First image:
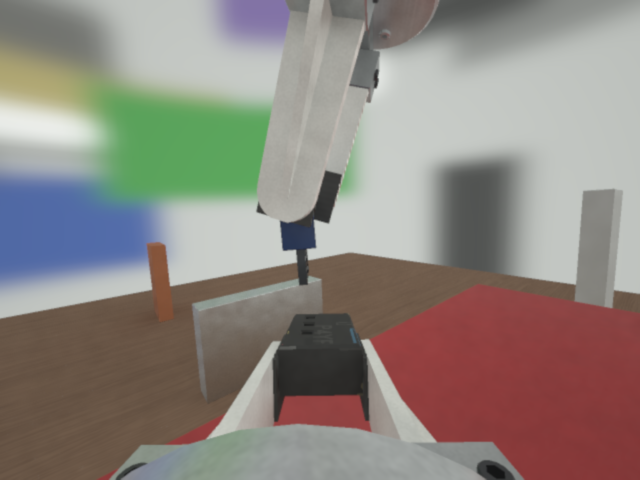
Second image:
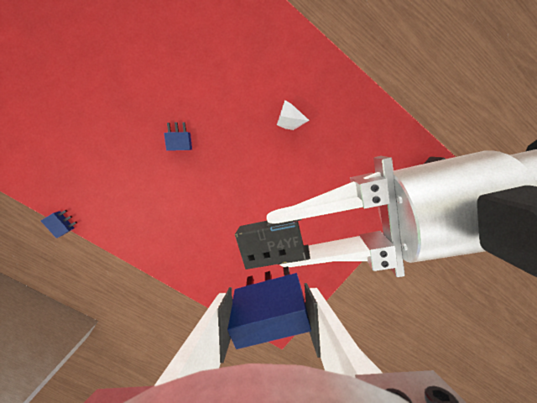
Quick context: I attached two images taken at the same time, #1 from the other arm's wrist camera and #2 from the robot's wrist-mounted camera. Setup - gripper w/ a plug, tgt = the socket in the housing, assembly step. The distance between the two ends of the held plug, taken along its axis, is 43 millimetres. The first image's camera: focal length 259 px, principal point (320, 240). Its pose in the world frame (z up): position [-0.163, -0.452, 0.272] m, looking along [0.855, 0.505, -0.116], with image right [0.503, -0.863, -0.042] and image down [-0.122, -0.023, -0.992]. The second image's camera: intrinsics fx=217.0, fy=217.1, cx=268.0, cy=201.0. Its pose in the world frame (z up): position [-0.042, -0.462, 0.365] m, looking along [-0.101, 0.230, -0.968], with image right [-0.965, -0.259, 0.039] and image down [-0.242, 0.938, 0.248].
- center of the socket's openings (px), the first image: (308, 323)
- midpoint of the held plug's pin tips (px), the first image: (304, 277)
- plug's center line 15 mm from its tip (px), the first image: (301, 245)
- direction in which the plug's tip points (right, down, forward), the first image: [0.08, 0.99, 0.08]
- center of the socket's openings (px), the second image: (266, 255)
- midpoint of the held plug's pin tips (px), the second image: (268, 273)
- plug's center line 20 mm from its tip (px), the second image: (268, 295)
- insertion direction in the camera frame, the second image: [0.11, -0.27, 0.96]
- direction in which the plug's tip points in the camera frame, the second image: [-0.01, -0.30, 0.96]
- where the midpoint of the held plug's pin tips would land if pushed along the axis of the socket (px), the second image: (271, 256)
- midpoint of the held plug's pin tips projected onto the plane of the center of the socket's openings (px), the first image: (305, 326)
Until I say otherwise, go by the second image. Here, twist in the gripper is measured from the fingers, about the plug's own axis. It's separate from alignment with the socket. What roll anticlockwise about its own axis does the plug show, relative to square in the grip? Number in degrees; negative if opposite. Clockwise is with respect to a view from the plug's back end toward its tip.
13
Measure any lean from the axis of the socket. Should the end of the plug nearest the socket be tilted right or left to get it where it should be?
right
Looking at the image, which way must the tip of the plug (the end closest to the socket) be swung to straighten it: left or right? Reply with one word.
right
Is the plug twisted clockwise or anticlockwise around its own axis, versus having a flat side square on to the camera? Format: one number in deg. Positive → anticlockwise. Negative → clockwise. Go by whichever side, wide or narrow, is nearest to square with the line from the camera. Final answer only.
16
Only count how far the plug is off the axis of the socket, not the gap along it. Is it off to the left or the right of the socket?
right
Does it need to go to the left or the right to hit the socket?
left
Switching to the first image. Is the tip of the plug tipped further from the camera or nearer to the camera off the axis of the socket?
further
